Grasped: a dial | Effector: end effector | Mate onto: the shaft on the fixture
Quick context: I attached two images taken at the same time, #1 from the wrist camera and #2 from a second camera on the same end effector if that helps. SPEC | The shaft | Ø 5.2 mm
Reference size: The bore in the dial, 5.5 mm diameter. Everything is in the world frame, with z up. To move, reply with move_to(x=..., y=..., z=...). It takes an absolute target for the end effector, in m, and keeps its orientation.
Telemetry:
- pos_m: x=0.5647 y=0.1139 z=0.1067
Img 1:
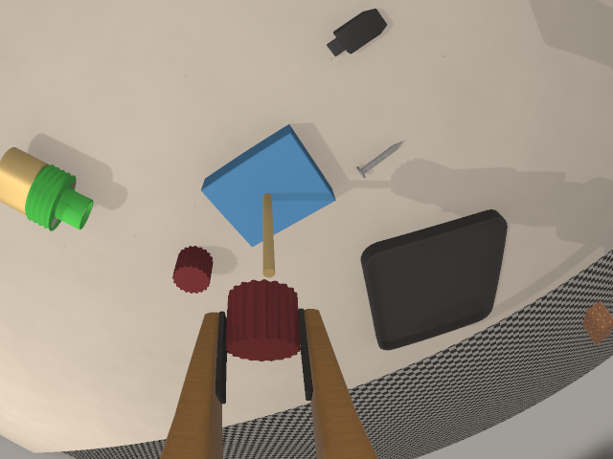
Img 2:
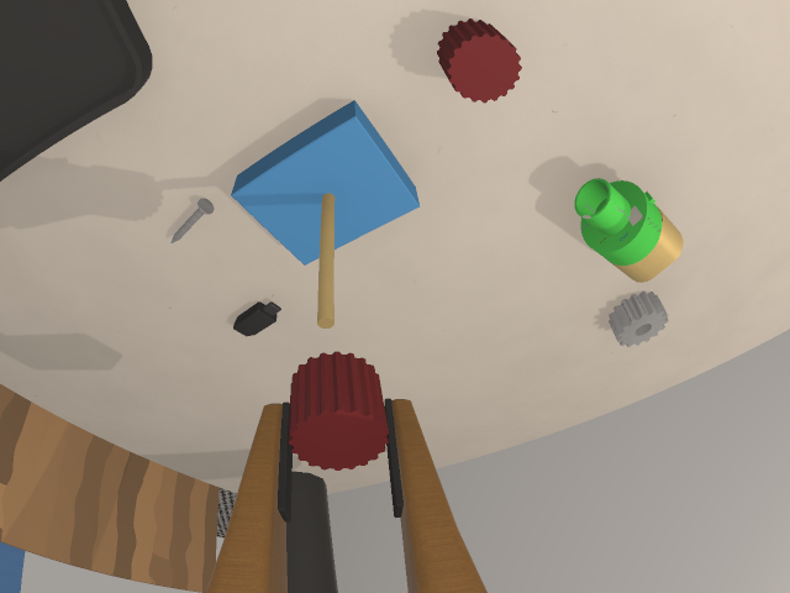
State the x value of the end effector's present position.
0.5647
